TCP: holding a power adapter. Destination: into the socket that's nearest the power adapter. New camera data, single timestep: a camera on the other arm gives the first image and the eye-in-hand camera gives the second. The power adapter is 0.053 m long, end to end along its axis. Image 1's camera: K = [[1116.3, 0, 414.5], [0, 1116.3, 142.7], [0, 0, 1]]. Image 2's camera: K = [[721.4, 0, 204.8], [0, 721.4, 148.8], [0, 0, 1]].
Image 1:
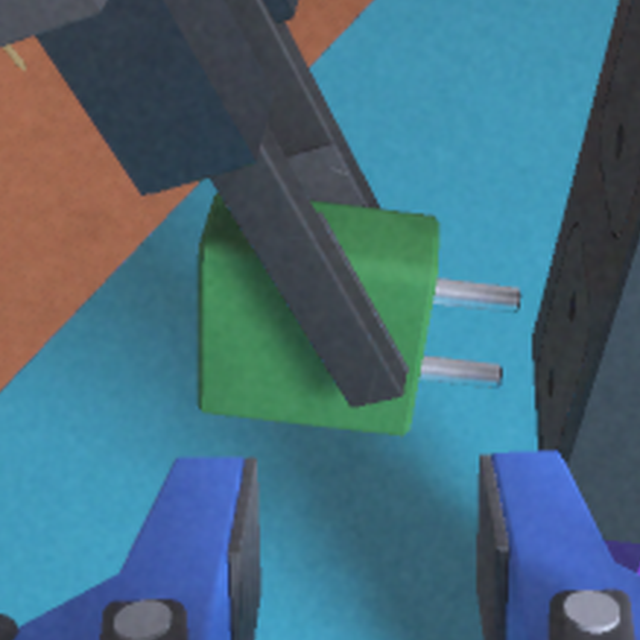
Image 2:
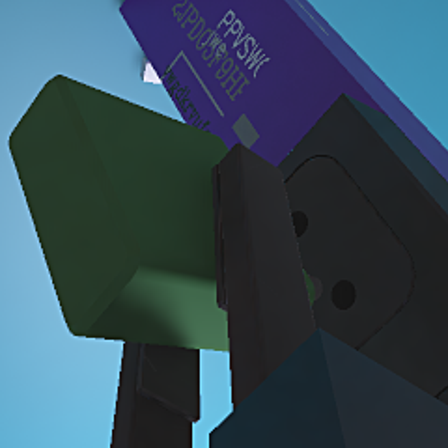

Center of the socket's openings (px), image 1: (561, 345)
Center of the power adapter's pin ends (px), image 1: (509, 340)
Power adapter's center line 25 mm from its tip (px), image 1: (367, 323)
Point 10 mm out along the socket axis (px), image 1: (505, 339)
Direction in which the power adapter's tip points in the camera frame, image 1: [0.99, 0.12, 0.03]
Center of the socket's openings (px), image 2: (319, 258)
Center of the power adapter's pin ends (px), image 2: (290, 251)
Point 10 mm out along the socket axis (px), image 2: (287, 250)
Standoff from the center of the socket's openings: 9.2 mm
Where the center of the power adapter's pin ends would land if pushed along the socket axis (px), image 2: (319, 258)
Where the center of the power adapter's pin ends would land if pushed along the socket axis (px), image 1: (561, 346)
